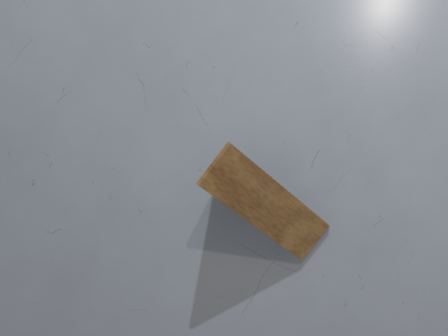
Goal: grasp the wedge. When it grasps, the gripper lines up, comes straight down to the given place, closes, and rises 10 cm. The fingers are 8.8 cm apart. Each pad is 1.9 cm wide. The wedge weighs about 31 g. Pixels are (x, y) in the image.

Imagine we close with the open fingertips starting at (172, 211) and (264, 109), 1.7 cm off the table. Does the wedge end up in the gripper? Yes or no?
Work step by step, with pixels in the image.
Way in: clear.
The fingers overlap it by 2.3 cm from their tips.
Width at the pads: 3.0 cm
Once gripped, the pads press on it head-on.
Weight: about 31 g
Center of mass: (256, 196), 2.7 cm horizontally from the middle of where it's gripped
The pads can hold that.
Answer: Yes
